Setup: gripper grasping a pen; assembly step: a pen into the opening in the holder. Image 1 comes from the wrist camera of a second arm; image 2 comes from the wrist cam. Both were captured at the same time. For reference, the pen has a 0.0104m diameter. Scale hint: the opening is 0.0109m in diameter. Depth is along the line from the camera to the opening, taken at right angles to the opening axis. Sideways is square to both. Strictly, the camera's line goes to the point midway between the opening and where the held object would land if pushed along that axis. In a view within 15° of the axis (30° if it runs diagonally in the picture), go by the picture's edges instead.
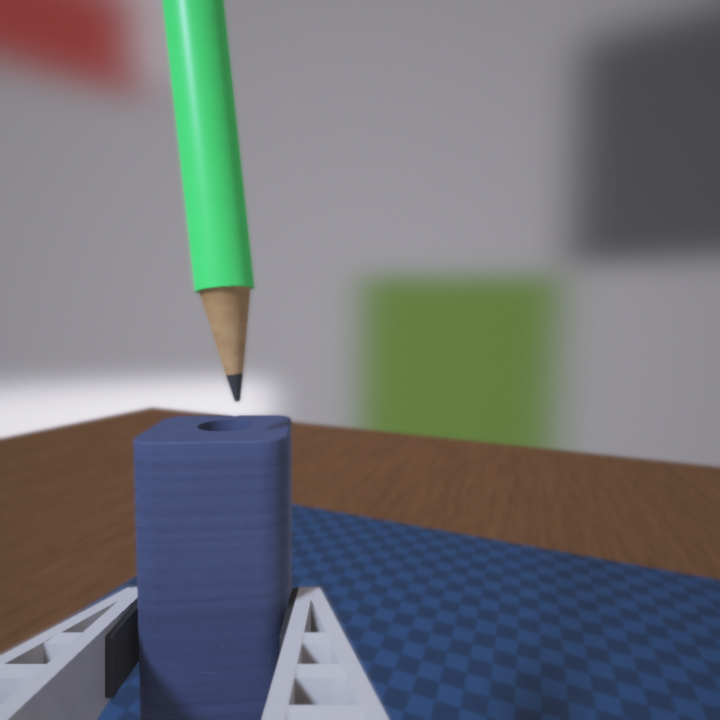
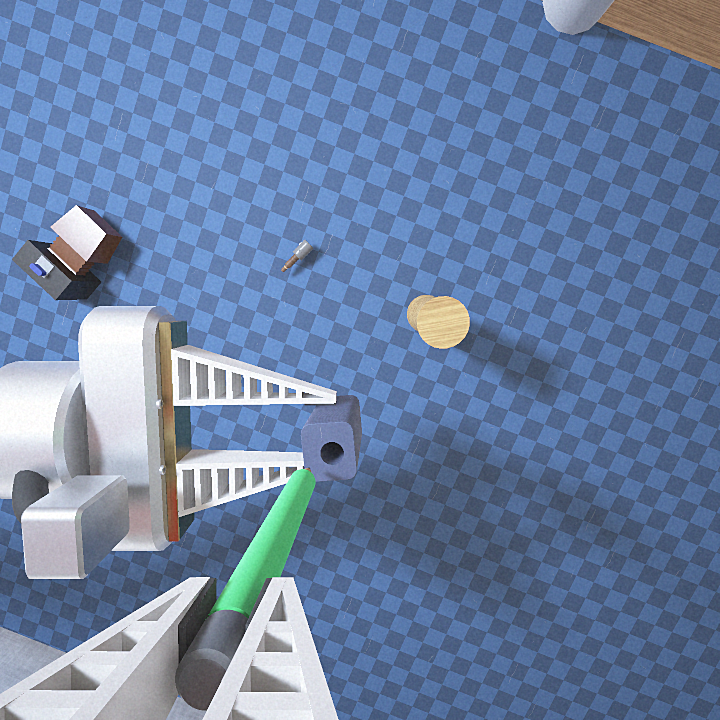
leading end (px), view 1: (237, 401)
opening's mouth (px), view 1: (225, 425)
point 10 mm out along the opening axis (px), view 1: (224, 375)
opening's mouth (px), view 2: (332, 453)
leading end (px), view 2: (309, 468)
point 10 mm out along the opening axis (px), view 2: (329, 461)
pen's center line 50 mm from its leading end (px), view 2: (289, 508)
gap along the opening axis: 6.4 mm
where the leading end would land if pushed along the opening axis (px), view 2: (311, 463)
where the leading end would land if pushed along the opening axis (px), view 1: (237, 436)
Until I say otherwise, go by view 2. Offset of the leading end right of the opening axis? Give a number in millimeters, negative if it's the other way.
-7.4
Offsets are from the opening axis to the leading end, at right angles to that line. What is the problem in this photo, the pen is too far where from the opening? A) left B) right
A
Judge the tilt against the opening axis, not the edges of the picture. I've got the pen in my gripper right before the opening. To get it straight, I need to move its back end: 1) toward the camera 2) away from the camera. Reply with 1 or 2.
2
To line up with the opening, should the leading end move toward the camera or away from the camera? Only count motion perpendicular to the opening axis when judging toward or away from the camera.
toward
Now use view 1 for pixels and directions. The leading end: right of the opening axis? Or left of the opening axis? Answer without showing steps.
right
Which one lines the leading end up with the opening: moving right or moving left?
left
